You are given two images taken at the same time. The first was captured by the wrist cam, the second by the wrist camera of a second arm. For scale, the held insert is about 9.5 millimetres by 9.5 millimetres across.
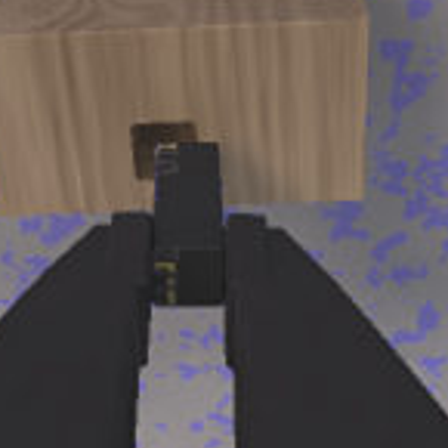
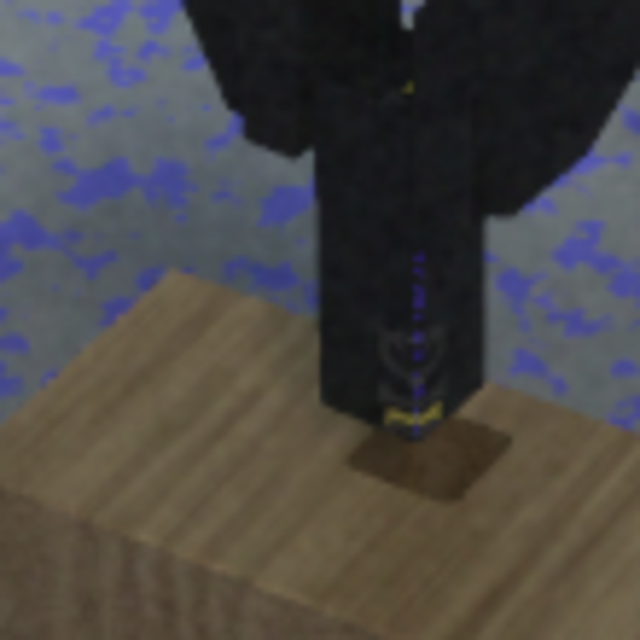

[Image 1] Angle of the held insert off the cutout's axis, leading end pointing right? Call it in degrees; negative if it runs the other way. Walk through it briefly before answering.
Leading end at (187, 168)
20 mm back along its center line: (188, 242)
If it were straight, that would be at (185, 242)
The difference has a component of 2.6 px right
At about 7.39 px/mm, that's 2.6 / 7.39 = 0.4 mm
Its rear end leans asin(0.4 / 20) = 1° that way, so its leading end points left
Answer: -1
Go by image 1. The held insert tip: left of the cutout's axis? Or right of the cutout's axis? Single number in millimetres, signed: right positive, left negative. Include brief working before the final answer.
Leading end at (187, 168), cutout at (165, 151)
Gap along the axis ≈ 3.2 mm
Pushed straight in, it lands at (187, 158)
Its miss has a component of 22.6 px right
Scale that way ≈ 6.58 px/mm
Offset = 22.6 / 6.58 = 3.4 mm
Answer: 3.4
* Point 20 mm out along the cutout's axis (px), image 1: (161, 222)
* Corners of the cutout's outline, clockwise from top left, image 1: (129, 123), (196, 120), (199, 178), (135, 181)
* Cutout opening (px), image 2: (429, 451)
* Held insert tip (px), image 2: (402, 394)
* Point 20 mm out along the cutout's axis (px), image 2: (435, 230)
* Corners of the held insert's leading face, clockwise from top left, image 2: (315, 405), (387, 344), (489, 384), (417, 447)
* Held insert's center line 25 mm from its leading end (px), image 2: (401, 109)
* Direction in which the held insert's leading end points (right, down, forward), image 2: [0.04, 0.70, 0.71]
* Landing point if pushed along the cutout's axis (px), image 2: (401, 428)
